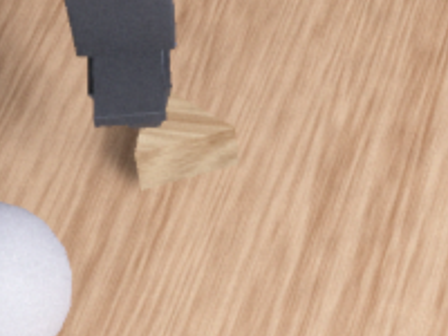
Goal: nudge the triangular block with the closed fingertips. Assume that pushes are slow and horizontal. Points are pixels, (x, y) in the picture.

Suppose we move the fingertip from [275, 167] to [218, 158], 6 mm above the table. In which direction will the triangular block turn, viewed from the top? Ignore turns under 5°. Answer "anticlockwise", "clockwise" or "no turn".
no turn
